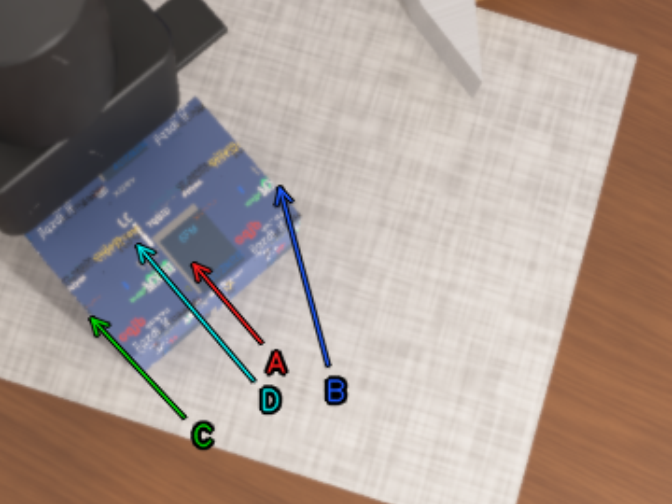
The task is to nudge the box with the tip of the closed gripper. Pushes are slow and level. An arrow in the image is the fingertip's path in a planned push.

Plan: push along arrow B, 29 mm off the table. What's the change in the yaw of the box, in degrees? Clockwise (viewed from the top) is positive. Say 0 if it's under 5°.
-29
